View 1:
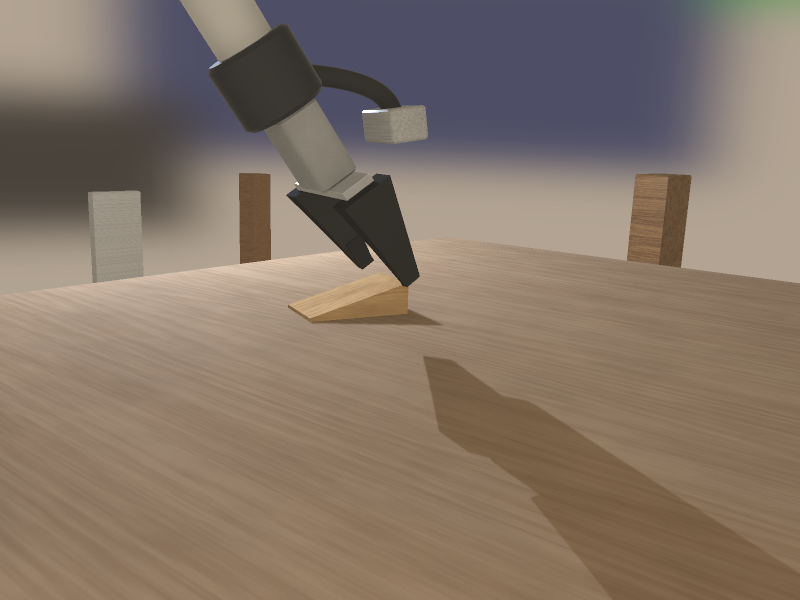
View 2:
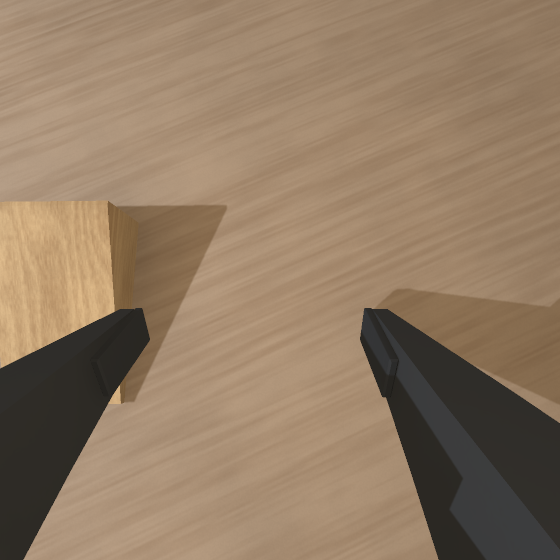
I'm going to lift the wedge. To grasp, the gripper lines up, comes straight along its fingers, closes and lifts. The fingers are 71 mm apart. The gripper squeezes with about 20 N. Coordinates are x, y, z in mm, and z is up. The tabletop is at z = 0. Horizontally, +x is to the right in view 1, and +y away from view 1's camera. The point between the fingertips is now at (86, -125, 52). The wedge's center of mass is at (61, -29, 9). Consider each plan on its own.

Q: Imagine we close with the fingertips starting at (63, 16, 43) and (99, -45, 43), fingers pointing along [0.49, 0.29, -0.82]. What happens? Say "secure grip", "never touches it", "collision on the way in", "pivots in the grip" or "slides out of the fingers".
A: never touches it

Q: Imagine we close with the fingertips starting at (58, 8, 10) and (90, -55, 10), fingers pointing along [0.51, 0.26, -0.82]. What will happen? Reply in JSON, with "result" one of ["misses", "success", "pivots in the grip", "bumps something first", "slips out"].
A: {"result": "success"}

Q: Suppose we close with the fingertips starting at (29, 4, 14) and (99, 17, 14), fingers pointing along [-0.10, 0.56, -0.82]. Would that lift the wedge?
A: No.

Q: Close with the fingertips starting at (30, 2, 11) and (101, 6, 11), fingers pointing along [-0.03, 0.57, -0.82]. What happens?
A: It slips out of the fingers as they lift.

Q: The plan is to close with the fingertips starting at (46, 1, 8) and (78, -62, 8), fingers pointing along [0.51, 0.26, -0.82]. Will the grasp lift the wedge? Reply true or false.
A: true

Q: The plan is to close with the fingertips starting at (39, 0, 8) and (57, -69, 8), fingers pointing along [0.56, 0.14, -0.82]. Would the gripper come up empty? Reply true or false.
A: false

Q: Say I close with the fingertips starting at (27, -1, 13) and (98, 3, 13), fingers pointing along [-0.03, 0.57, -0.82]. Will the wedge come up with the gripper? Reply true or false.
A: false

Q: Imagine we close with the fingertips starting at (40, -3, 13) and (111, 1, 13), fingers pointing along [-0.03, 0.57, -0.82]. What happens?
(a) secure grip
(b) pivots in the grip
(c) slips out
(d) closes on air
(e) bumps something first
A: e

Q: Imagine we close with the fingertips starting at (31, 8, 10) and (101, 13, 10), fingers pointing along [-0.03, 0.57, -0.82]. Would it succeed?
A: No

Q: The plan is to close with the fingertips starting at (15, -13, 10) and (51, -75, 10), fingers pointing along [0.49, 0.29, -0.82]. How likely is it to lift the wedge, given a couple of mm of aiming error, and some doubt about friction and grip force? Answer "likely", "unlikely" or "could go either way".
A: could go either way

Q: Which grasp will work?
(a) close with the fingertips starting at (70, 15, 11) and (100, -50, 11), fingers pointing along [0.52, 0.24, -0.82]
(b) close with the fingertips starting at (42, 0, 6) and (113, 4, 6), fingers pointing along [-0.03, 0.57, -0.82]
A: (a)

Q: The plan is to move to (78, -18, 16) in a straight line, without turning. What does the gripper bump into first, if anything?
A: The wedge

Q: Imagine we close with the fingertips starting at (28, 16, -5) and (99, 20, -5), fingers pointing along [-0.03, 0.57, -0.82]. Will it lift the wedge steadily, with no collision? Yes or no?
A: No
